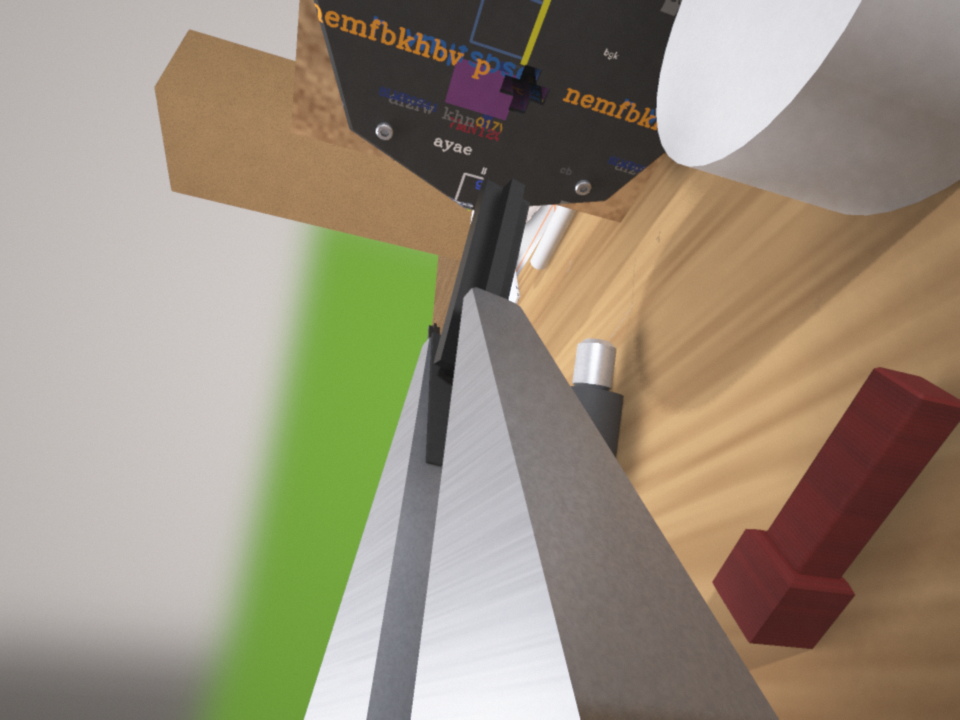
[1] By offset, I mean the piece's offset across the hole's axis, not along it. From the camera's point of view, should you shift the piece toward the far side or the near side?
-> The near side
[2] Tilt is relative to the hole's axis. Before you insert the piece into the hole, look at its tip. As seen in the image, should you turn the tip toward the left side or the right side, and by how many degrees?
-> The left side, 14 degrees
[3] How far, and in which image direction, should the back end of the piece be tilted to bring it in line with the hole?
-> 14° to the right
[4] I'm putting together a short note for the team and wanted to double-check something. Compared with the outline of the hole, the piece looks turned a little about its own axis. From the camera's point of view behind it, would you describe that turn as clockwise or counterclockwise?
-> Clockwise
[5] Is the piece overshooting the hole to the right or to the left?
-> left
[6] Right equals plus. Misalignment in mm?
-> -5.3 mm
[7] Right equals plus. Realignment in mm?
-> 5.3 mm
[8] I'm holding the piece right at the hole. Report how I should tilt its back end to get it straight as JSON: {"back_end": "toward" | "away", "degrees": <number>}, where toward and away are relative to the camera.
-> {"back_end": "toward", "degrees": 13}
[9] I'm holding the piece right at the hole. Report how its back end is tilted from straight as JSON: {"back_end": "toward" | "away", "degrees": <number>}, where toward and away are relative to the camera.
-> {"back_end": "away", "degrees": 13}
